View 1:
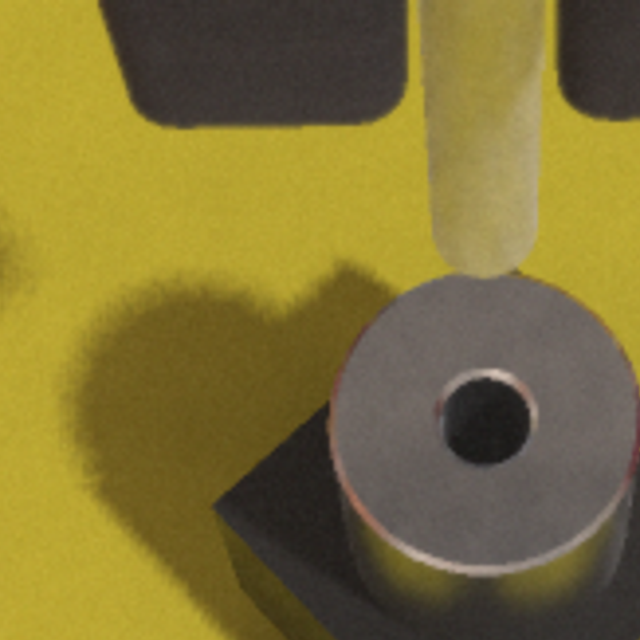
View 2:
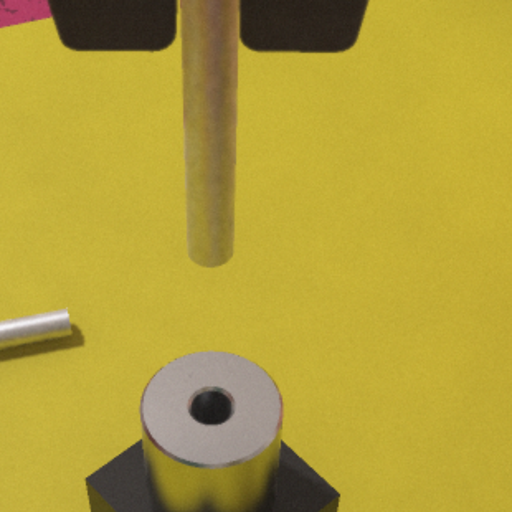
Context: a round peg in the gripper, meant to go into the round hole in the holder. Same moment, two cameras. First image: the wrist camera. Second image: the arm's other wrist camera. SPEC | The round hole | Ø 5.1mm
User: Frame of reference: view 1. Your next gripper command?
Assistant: It's lined up and straight, so push it straight in.
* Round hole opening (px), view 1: (485, 419)
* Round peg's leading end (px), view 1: (484, 227)
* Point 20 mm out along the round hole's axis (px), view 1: (484, 290)
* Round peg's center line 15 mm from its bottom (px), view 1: (482, 84)
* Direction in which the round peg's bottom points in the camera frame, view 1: [0.02, 0.12, 0.99]
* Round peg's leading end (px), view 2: (210, 249)
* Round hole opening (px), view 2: (211, 405)
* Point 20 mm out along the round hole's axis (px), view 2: (211, 300)
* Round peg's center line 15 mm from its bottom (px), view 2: (210, 139)
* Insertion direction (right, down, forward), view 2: [0.02, 0.58, 0.82]
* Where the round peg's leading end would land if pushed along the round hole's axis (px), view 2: (211, 405)
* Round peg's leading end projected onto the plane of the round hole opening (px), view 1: (486, 420)
